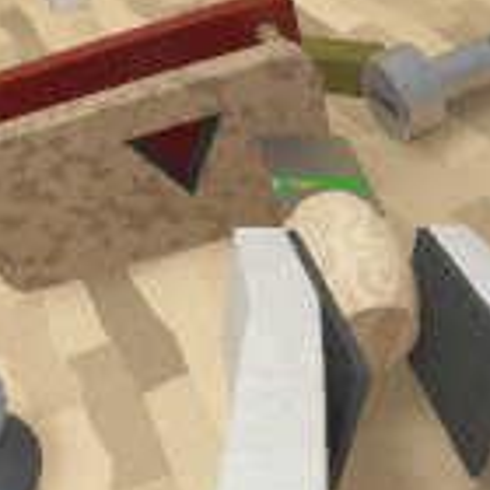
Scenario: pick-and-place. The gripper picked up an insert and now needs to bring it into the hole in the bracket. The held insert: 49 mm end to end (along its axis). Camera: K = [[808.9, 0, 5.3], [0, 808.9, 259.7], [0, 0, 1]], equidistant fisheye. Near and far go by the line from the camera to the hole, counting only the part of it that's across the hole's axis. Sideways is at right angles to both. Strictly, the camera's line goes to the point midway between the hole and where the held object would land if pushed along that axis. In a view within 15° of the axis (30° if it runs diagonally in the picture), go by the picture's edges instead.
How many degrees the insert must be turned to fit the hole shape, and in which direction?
18.4° counterclockwise

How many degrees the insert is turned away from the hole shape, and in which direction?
18.4° clockwise

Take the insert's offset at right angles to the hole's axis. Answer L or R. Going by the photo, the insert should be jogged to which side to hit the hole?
L

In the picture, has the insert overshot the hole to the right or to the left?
It has overshot to the right.

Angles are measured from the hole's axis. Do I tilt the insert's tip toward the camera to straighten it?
No.

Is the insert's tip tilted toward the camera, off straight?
Yes.

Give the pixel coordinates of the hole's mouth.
(180,150)

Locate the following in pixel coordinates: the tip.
(295,157)

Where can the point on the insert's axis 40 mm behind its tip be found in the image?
(354,301)

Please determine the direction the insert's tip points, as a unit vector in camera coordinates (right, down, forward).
[0.02, -0.68, 0.73]

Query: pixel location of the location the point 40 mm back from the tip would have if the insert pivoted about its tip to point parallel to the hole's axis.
(358,292)

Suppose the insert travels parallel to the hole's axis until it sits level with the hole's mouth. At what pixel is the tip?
(284,134)
